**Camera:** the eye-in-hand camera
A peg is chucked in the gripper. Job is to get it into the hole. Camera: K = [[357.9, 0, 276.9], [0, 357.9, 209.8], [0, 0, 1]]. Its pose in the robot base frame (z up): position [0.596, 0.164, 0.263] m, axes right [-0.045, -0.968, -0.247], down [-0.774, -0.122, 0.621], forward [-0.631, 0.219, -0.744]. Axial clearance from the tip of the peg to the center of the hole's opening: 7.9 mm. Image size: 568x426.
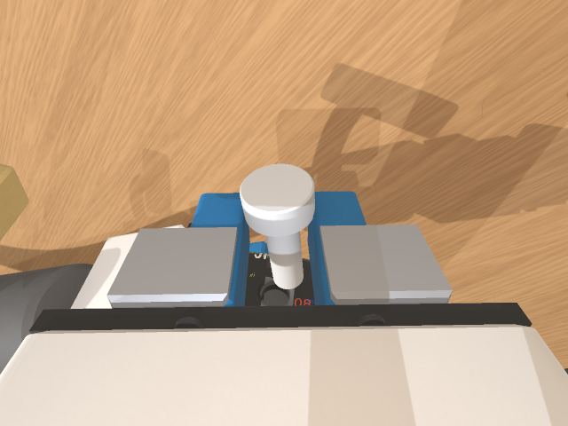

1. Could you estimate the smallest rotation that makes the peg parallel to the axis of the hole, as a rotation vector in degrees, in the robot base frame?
[1, -4, -9]
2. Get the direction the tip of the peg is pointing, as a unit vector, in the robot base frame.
[-0.99, -0.03, -0.11]
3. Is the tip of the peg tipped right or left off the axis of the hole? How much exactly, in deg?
7.9 deg right
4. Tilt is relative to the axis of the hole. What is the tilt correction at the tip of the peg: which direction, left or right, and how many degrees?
Left, 7.9°
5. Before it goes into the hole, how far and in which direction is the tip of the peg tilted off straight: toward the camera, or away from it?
4.8° toward the camera
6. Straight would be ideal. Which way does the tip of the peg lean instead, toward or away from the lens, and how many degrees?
Toward the lens, 4.8°
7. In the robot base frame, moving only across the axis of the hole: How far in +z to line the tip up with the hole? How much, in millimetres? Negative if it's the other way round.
3.0
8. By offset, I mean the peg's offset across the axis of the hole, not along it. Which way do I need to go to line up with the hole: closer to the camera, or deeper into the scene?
Closer to the camera.
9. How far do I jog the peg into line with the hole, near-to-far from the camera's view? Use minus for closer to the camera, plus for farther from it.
-2.4 mm
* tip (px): (288, 276)
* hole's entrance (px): (275, 292)
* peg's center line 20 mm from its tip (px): (283, 238)
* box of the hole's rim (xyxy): [260, 278, 290, 306]
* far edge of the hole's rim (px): (276, 278)
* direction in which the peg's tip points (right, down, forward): [0.10, 0.71, 0.70]
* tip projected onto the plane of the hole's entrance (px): (287, 287)
